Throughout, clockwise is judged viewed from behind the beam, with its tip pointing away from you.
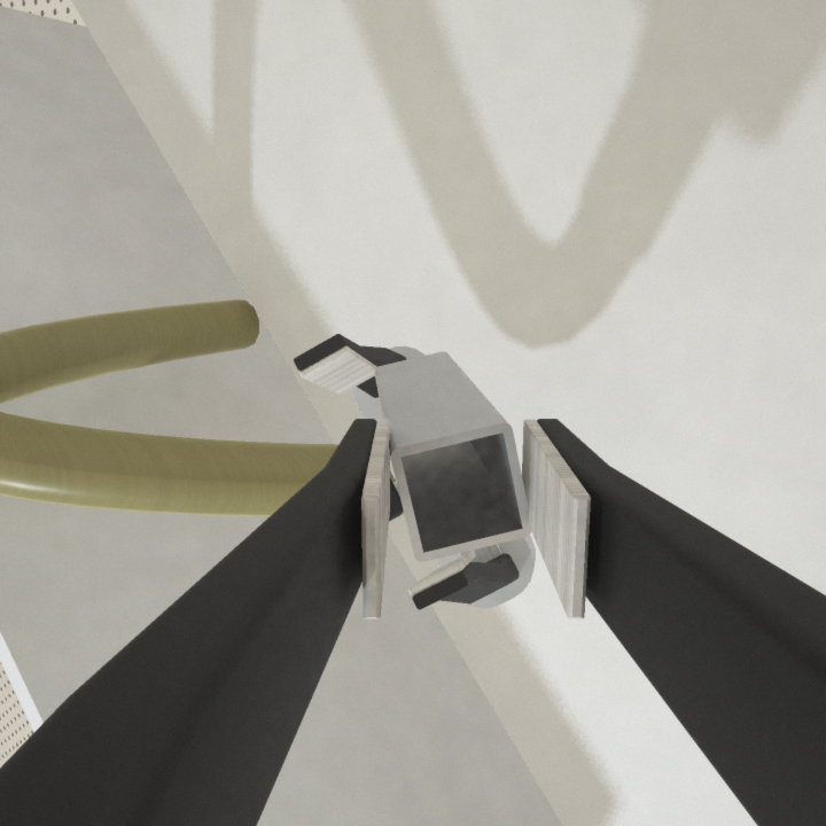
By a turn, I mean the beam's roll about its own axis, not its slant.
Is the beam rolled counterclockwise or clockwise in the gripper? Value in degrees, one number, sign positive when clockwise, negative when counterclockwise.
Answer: -13
